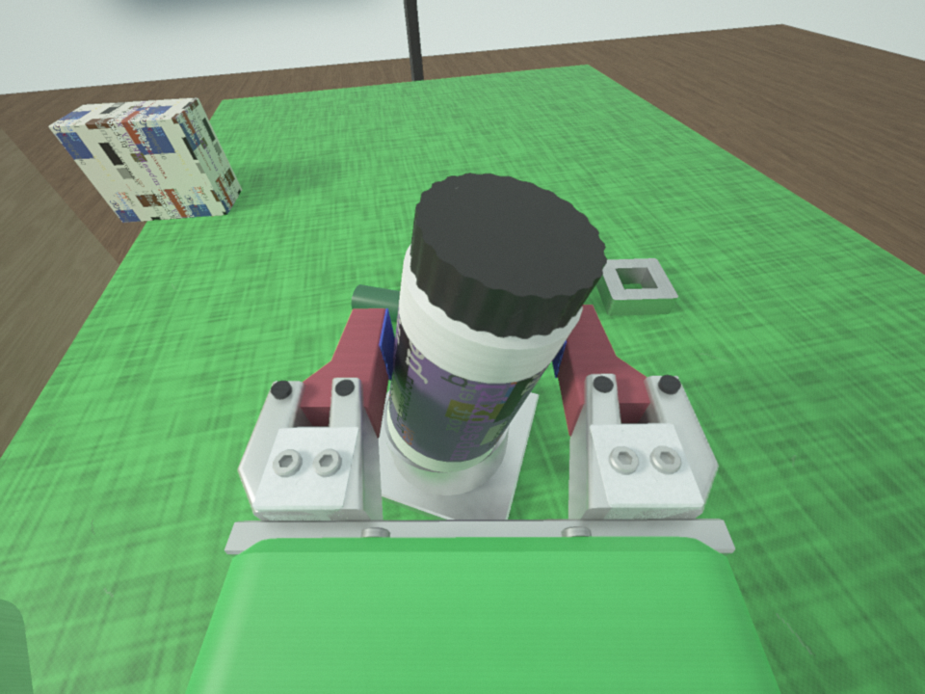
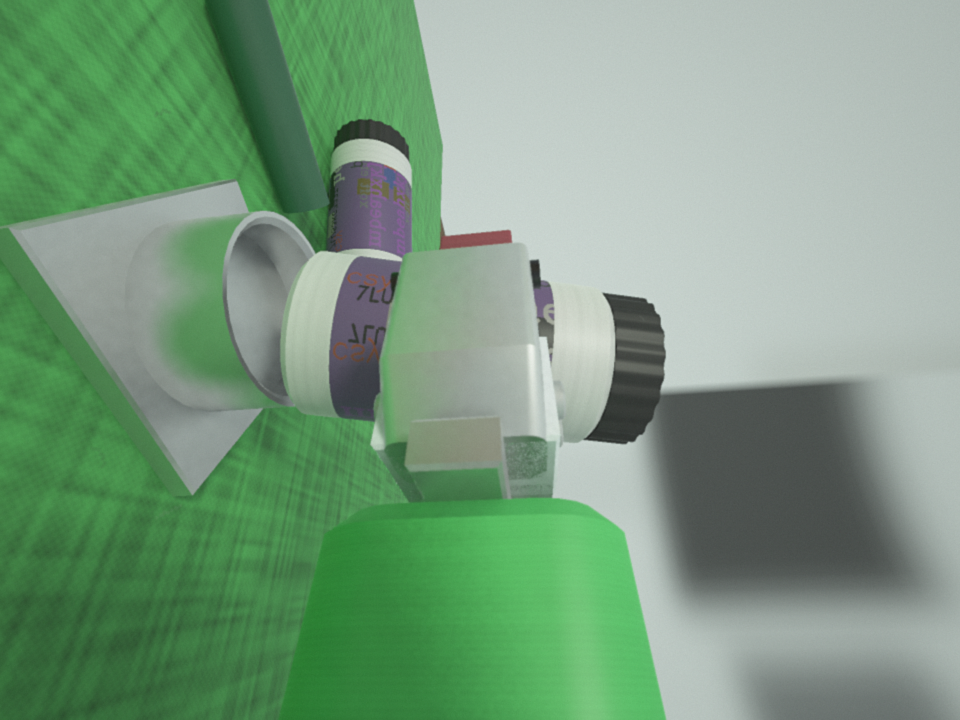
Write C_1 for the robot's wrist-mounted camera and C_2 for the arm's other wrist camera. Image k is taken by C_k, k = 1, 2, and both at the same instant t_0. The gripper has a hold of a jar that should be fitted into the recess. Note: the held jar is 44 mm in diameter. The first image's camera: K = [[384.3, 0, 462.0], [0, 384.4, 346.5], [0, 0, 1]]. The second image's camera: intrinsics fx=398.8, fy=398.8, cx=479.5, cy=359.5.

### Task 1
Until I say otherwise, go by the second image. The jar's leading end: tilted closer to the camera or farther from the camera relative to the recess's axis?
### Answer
Closer

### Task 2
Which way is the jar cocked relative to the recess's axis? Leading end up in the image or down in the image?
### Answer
Up

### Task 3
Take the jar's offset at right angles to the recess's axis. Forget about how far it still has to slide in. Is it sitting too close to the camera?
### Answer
Yes

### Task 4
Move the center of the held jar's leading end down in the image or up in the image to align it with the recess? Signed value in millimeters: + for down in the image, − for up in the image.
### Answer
-6.5
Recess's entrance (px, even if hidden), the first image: (445, 410)
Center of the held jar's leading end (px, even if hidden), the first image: (444, 418)
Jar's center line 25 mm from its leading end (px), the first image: (456, 384)
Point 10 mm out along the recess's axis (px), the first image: (443, 396)
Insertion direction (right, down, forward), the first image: [0.03, 0.66, 0.75]
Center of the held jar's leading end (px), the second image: (313, 332)
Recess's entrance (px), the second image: (291, 311)
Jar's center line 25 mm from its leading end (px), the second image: (405, 343)
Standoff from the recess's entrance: 9.1 mm
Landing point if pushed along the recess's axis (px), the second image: (281, 335)
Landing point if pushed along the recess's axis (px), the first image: (445, 429)

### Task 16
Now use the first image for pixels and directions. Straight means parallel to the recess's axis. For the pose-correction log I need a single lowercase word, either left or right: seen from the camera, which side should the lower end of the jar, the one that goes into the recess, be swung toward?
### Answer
right
